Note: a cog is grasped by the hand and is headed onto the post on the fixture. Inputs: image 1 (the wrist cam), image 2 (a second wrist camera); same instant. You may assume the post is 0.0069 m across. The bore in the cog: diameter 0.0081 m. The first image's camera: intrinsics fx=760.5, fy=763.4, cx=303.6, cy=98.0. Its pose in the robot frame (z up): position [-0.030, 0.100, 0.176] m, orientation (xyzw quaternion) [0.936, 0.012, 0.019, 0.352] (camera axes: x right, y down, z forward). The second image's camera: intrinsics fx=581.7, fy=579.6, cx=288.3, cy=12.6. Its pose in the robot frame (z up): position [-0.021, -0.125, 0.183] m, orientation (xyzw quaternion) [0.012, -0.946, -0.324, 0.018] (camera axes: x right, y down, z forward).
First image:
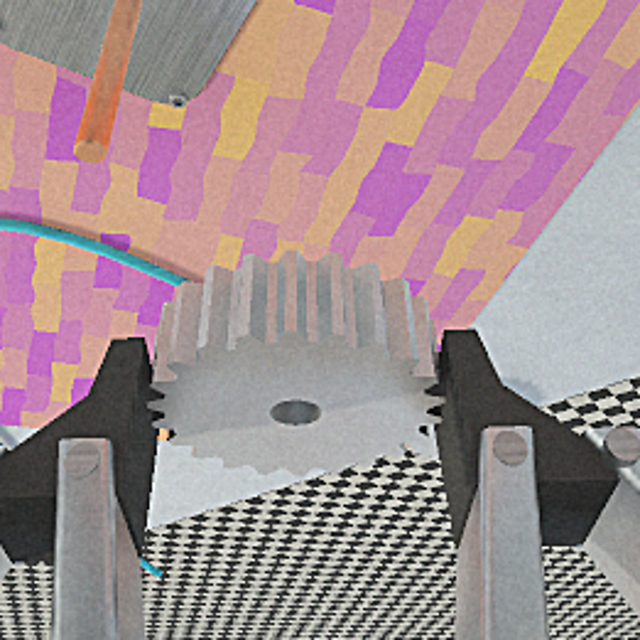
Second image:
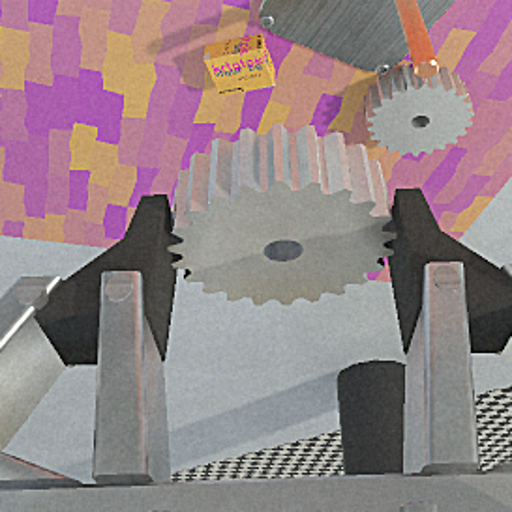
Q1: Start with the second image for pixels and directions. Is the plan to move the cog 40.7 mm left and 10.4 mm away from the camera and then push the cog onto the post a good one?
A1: Not yet. That move goes the wrong way. Move the cog 40.7 mm right and 10.4 mm away from the camera. Then push it straight on.
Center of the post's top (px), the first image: (89, 153)
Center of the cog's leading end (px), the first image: (296, 334)
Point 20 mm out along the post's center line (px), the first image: (69, 230)
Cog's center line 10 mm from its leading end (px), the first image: (296, 391)
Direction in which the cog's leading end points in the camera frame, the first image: [0.00, -0.66, 0.75]
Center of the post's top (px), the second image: (427, 70)
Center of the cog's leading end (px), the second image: (280, 193)
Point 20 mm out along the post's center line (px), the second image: (444, 124)
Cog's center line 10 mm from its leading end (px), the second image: (282, 234)
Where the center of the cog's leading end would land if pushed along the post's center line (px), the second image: (278, 66)
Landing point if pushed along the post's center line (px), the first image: (292, 158)
